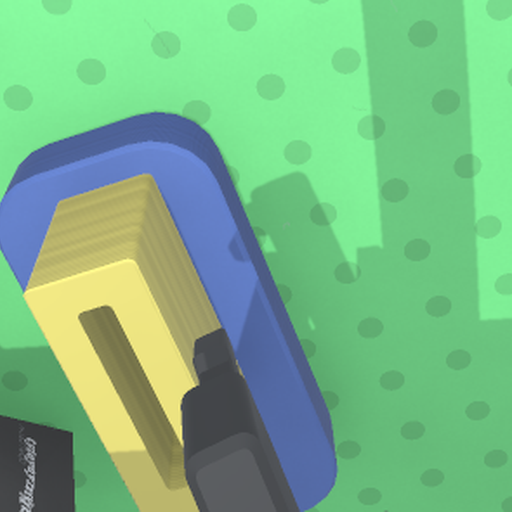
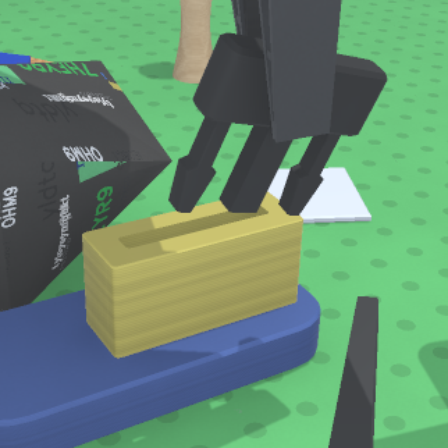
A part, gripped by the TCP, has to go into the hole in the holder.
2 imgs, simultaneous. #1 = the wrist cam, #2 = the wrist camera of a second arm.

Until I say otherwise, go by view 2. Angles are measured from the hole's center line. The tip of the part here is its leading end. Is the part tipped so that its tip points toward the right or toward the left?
Its tip points toward the left.

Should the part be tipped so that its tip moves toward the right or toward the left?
Its tip should move toward the right.

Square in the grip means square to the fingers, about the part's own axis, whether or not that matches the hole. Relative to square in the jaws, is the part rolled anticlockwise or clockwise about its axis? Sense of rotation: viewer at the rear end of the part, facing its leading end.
anticlockwise

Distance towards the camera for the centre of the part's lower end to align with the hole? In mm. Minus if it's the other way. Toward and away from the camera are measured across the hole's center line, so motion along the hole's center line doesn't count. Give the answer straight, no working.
-15.8

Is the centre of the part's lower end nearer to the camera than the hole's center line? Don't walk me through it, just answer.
yes

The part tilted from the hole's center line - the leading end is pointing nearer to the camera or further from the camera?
further

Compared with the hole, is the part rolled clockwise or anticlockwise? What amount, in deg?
1° anticlockwise
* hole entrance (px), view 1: (140, 402)
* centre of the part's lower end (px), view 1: (253, 442)
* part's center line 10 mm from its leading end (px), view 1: (262, 483)
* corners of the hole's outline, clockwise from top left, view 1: (75, 314), (110, 303), (200, 482), (168, 492)
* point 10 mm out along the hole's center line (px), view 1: (132, 457)
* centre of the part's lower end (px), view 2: (237, 207)
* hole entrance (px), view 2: (196, 225)
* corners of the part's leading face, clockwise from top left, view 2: (167, 198), (289, 203), (300, 215), (177, 212)
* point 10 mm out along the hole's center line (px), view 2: (196, 186)
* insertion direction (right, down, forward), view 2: [-0.07, 0.87, 0.48]
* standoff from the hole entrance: 13.1 mm
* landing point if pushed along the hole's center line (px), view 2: (234, 261)
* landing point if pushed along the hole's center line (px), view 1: (252, 370)
